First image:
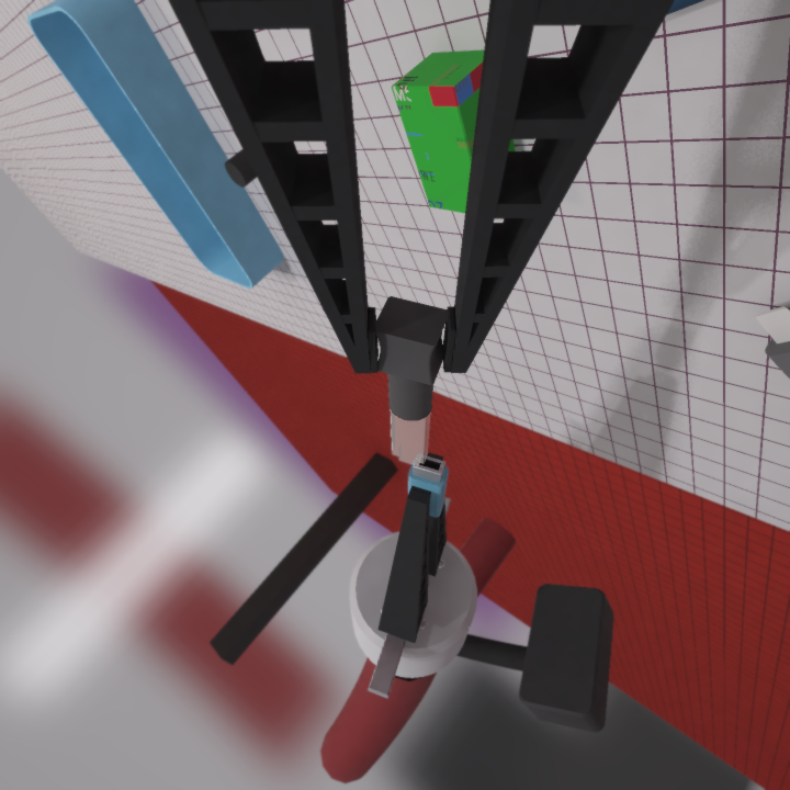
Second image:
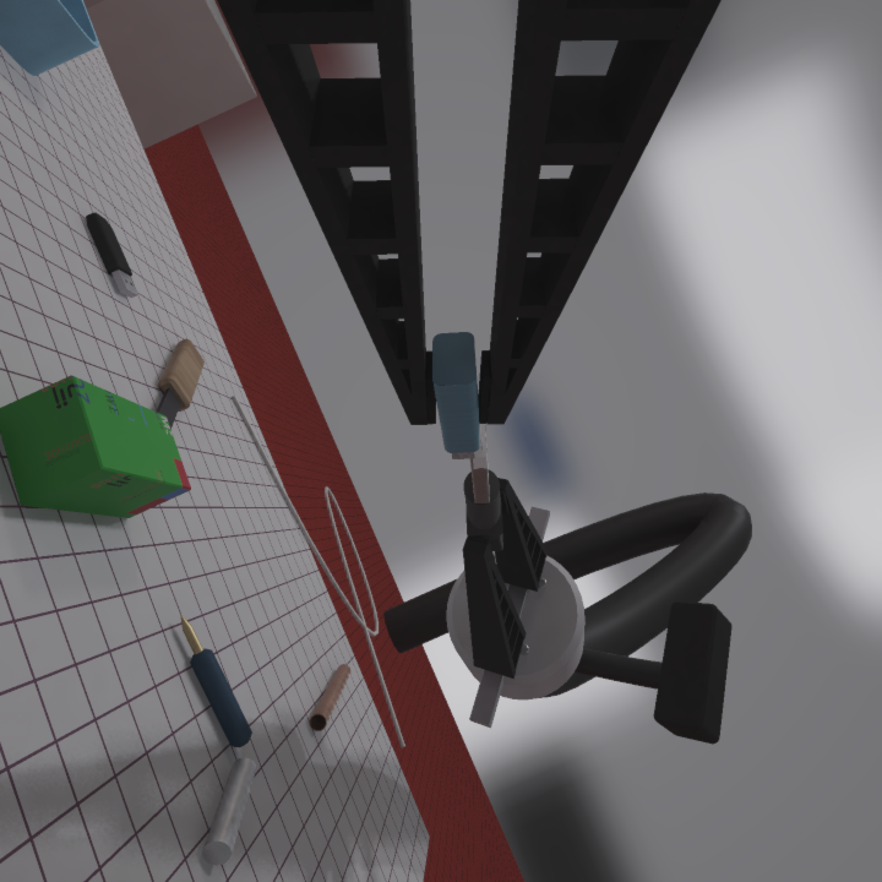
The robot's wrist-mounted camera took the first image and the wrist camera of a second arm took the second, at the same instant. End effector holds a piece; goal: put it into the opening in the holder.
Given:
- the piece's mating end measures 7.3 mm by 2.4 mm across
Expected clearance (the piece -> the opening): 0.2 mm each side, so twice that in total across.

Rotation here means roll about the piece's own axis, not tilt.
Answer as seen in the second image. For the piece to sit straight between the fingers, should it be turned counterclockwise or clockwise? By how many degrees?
Clockwise, 19°

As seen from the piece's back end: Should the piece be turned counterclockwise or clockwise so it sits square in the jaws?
Counterclockwise

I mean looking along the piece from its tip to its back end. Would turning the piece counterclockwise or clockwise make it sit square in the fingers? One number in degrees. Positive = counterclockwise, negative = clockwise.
-19

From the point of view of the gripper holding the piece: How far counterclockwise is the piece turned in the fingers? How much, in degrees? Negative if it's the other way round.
-19
